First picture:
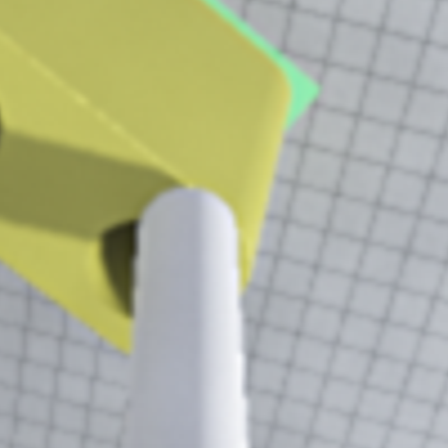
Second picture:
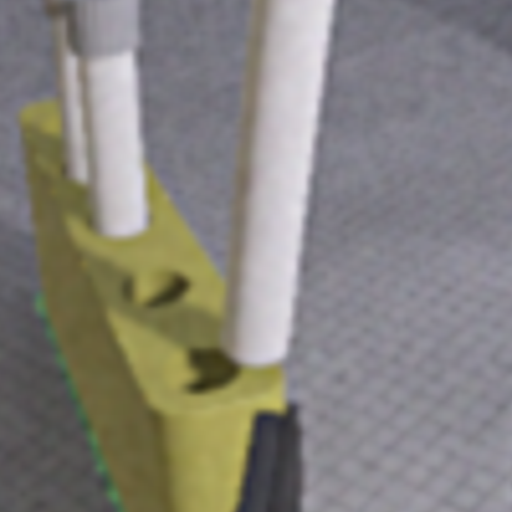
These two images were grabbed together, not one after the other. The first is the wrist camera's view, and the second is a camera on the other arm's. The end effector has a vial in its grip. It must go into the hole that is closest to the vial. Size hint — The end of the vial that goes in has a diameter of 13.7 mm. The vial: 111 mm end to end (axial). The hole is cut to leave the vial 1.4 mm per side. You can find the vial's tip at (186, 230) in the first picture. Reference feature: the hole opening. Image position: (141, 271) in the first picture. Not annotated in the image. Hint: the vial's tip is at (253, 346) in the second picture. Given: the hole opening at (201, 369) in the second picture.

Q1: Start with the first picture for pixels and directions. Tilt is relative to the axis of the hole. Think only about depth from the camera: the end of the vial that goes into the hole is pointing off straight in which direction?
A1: Away from the camera
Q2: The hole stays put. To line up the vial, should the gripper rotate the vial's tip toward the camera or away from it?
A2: Rotate the tip 3° toward the camera.
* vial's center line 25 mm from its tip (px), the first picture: (186, 308)
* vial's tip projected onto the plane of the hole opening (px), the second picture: (254, 359)
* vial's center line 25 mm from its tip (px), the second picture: (263, 244)
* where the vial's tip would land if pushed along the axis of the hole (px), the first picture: (189, 221)
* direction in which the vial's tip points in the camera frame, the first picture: [0.01, -0.61, 0.80]
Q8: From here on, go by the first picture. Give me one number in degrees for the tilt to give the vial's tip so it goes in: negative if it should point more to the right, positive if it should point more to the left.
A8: -7°
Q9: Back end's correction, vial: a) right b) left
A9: b
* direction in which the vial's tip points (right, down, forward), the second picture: [-0.16, 0.76, 0.63]
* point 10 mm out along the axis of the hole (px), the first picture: (130, 301)
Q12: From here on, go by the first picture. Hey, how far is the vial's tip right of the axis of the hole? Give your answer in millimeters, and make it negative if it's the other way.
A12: 4
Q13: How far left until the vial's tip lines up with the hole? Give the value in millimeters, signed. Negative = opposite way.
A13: 4
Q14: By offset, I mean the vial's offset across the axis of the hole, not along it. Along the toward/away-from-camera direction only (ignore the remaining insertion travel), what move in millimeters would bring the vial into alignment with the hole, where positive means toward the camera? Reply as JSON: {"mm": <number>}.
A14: {"mm": -10}
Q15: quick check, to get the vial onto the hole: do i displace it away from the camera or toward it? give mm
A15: away from the camera, 10 mm
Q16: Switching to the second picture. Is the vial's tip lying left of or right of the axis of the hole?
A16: right
